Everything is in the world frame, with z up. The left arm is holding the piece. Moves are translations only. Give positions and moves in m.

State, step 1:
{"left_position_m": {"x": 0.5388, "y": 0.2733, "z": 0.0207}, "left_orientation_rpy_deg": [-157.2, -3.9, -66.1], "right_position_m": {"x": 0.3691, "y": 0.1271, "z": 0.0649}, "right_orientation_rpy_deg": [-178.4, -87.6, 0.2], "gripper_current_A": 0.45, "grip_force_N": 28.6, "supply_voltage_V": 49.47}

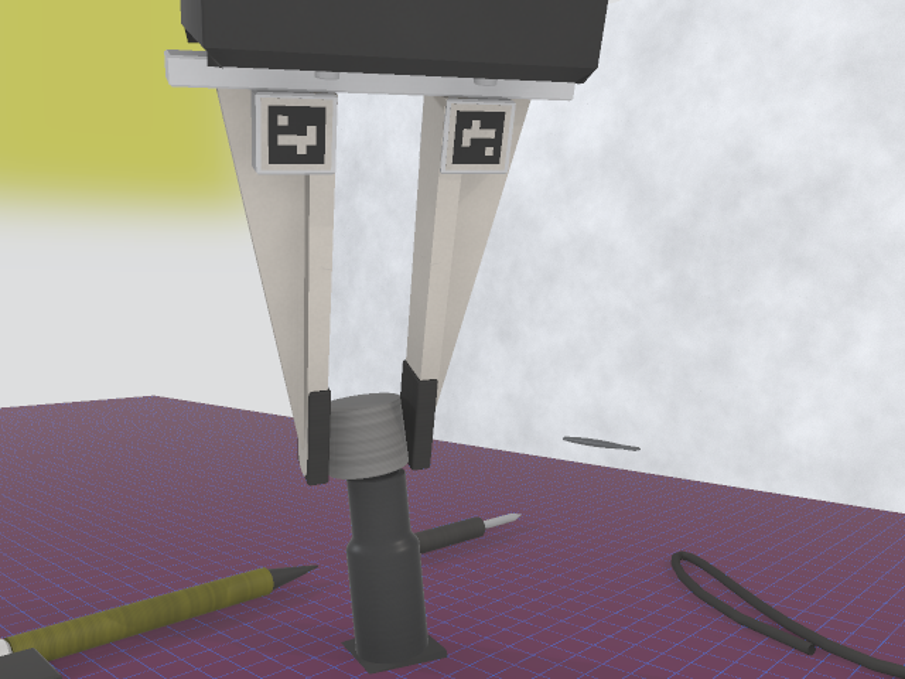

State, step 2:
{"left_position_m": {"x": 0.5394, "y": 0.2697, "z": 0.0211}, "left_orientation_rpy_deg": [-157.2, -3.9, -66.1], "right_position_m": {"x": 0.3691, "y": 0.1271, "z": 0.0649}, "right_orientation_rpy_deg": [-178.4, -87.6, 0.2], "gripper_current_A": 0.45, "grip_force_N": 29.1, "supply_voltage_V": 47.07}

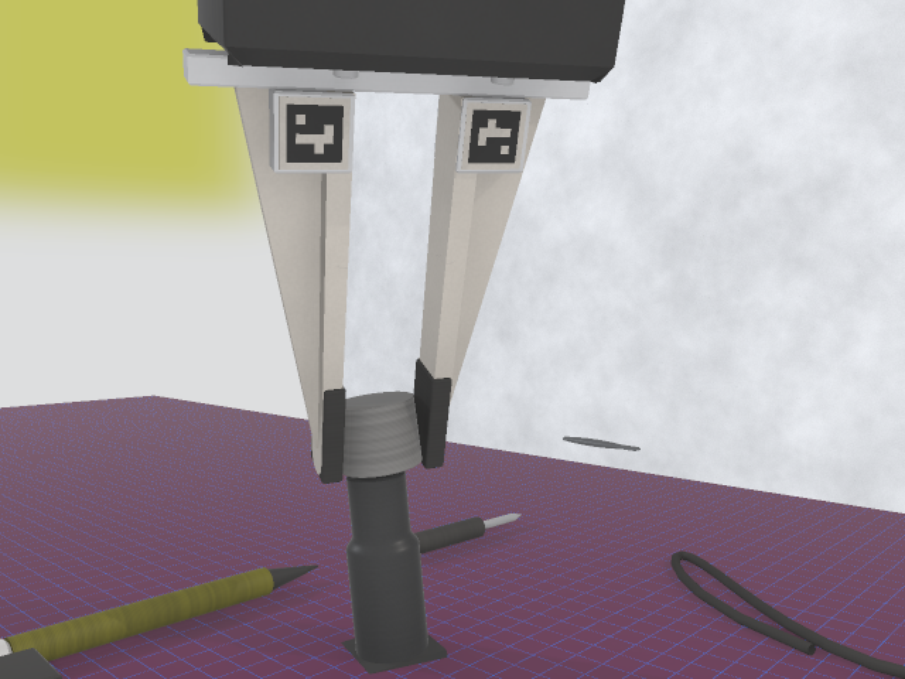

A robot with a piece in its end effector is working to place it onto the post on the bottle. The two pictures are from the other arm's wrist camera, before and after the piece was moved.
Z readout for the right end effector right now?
0.0649

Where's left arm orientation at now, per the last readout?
[-157.2, -3.9, -66.1]
